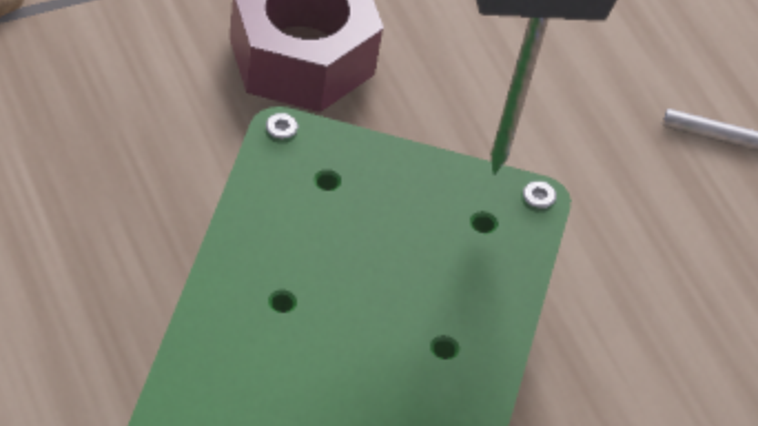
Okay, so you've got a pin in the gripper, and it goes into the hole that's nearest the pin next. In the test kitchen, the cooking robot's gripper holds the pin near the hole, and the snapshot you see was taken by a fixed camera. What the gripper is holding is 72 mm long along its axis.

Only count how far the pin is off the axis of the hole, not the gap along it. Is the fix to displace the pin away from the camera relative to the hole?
No

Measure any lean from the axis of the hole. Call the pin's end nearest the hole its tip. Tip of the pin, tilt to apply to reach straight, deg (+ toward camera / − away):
-3°

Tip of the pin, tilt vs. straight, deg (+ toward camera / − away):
3°
